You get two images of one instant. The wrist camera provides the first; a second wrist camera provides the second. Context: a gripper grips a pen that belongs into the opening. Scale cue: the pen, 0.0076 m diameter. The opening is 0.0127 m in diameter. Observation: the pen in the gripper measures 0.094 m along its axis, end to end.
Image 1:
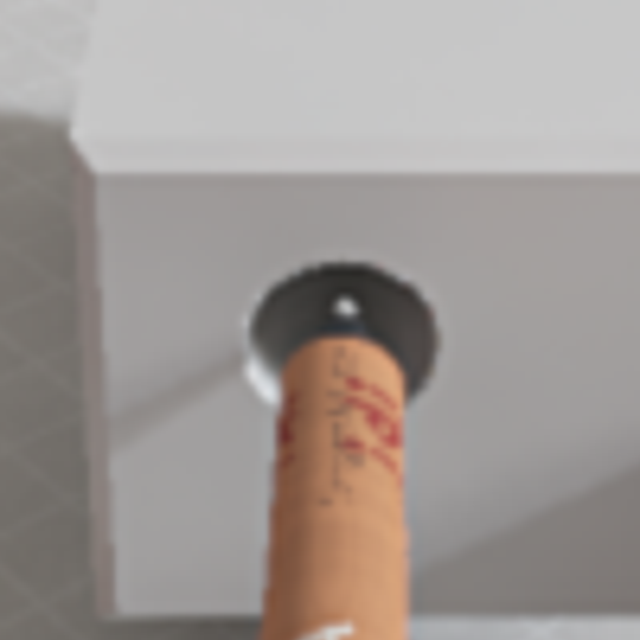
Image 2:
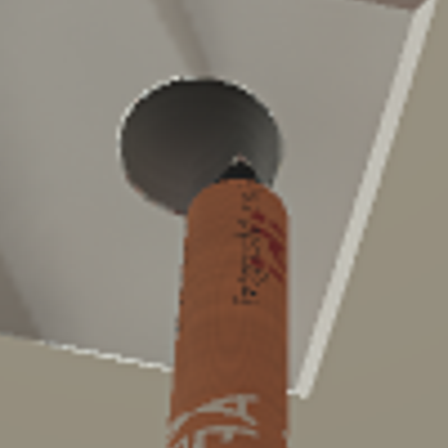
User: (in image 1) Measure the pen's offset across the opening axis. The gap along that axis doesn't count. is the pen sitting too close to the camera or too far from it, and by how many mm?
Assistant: too close to the camera, 3.3 mm

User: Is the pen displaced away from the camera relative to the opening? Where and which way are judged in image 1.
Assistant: No

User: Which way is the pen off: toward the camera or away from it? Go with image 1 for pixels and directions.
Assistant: Toward the camera, 3.3 mm.

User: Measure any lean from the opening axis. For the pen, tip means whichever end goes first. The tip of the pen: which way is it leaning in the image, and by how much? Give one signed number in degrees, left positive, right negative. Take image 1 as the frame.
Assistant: -2°
